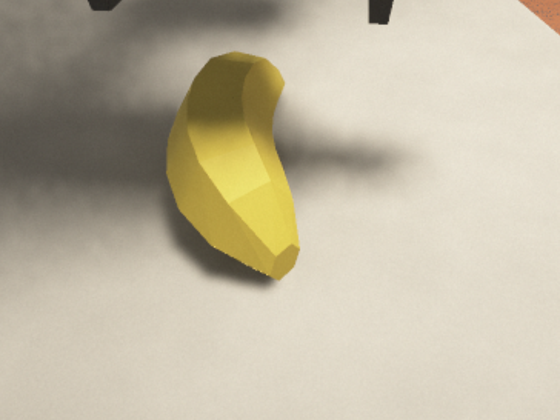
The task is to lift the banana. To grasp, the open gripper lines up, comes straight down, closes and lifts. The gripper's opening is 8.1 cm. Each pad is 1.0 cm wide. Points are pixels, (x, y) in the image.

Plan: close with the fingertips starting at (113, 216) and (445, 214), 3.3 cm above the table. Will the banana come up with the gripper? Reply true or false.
false
